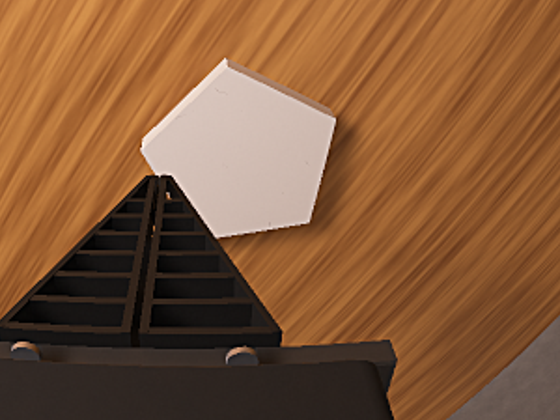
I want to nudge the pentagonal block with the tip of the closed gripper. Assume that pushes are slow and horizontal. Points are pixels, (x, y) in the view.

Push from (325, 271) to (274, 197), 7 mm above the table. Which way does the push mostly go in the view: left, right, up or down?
up

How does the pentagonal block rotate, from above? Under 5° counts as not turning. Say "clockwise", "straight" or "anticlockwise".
straight
